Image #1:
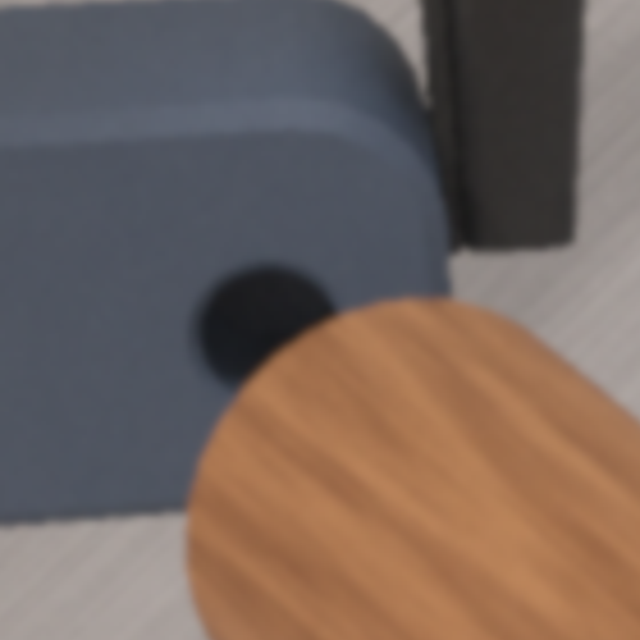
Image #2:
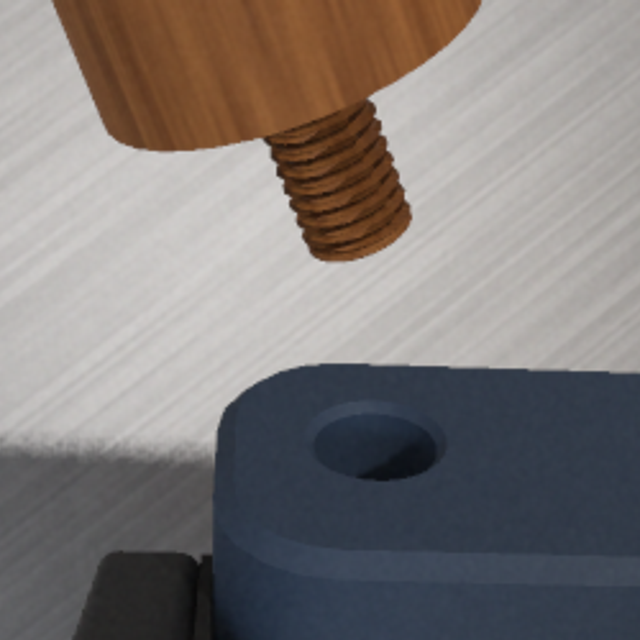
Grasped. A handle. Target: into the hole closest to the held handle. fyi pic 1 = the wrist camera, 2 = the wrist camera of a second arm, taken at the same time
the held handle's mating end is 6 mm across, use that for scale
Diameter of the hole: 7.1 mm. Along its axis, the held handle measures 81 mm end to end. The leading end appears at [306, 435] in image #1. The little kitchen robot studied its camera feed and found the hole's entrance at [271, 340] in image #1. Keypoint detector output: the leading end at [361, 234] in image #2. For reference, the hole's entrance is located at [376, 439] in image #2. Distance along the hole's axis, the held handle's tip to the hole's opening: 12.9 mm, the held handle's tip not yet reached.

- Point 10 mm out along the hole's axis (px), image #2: [385, 284]
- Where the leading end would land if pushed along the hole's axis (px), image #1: [300, 338]
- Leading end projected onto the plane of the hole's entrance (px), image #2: [350, 438]
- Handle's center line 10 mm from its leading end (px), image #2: [295, 59]
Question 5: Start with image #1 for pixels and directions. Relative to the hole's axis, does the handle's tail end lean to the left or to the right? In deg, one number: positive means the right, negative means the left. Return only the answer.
+21.6
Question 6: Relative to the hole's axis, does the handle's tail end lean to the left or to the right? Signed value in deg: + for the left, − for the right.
-21.6
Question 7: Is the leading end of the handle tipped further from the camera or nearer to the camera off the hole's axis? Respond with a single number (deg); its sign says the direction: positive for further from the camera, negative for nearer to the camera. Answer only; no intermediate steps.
-0.5
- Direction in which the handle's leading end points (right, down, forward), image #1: [-0.50, -0.46, 0.73]
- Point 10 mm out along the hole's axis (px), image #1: [273, 414]
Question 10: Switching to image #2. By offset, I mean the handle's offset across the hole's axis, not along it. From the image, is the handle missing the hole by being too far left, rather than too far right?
Yes
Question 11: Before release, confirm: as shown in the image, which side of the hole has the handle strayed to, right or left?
Left
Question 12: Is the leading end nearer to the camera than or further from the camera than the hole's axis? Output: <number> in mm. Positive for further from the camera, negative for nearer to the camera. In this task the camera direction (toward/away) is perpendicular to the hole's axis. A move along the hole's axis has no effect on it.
-0.1
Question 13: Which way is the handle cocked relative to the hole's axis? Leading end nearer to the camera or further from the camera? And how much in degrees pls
0.6 deg nearer
